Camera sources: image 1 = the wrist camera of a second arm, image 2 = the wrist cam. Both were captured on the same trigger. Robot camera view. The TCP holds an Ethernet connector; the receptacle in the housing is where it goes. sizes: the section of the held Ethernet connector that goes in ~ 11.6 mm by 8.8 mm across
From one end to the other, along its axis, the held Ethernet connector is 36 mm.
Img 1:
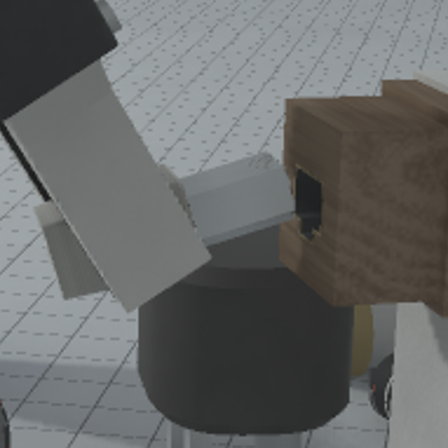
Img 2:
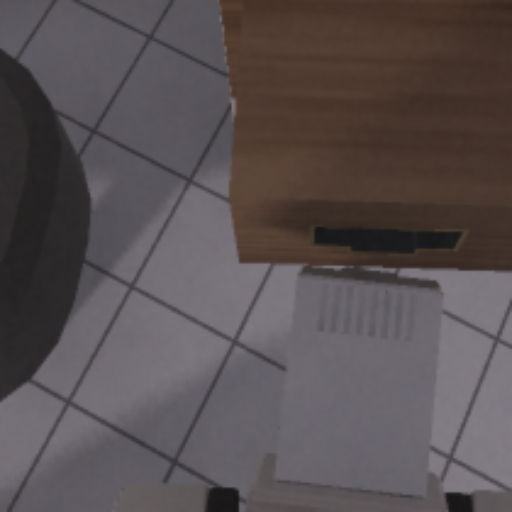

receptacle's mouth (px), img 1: (308, 199)
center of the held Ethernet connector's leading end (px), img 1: (282, 179)
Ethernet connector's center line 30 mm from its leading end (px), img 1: (86, 241)
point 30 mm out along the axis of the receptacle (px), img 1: (108, 207)
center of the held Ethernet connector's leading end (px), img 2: (370, 277)
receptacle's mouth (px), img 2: (386, 238)
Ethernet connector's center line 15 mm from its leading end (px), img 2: (350, 480)
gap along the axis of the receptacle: 3.7 mm
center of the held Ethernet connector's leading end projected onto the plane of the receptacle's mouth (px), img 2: (371, 230)
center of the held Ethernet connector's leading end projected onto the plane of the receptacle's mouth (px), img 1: (306, 178)
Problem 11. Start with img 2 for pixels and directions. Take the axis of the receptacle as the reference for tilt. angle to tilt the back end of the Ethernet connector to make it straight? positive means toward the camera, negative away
+16°
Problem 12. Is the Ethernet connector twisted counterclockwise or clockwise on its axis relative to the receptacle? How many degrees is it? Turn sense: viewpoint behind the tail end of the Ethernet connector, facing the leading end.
counterclockwise, 2°
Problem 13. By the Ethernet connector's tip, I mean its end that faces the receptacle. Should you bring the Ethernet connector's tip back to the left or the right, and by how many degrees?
The left, 5°
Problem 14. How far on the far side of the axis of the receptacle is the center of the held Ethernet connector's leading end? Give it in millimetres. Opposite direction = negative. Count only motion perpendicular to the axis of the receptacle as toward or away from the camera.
-2.9
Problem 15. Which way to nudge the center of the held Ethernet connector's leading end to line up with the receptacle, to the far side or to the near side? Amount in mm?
far side, 2.9 mm
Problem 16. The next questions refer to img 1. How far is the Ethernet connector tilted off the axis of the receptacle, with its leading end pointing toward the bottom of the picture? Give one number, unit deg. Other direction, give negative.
-15
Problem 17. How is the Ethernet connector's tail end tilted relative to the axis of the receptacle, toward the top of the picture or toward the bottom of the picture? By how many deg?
down, 15°
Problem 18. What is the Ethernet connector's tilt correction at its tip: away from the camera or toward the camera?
The tip needs 8° away from the camera.
